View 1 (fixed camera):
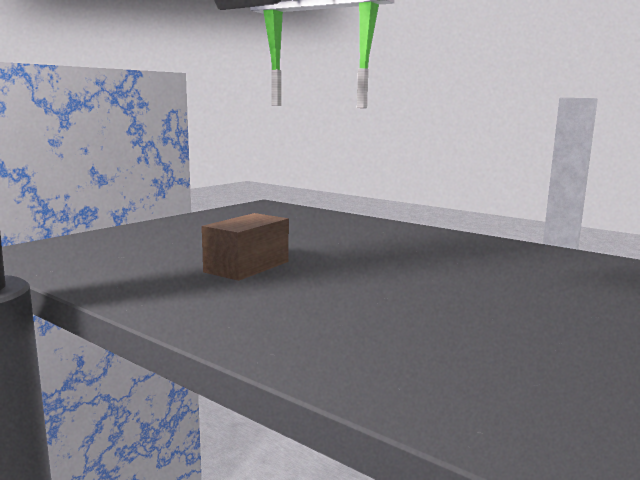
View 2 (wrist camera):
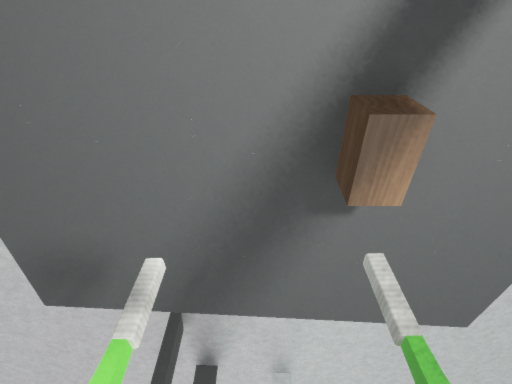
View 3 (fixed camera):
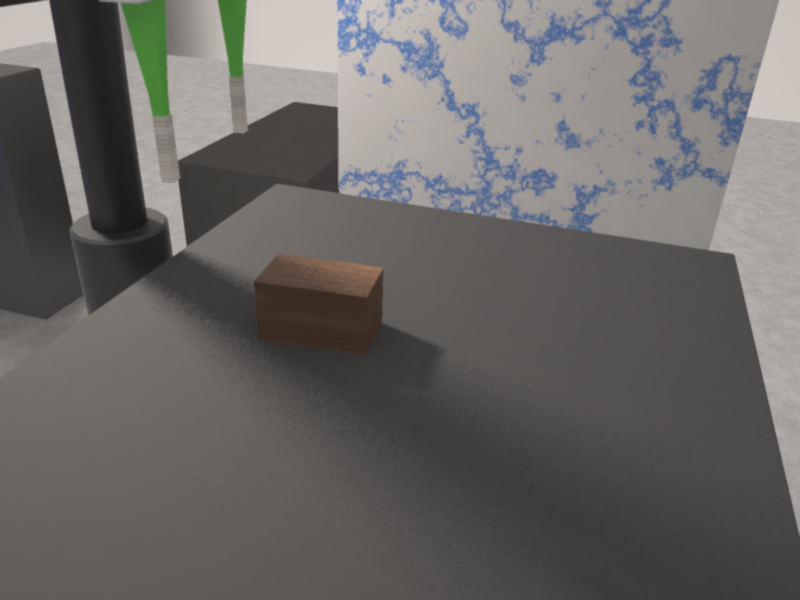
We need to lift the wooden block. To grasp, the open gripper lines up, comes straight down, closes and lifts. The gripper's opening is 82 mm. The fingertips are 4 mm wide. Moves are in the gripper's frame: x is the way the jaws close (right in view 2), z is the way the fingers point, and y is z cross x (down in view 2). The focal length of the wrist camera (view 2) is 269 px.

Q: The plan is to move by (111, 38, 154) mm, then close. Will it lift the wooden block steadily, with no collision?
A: Yes
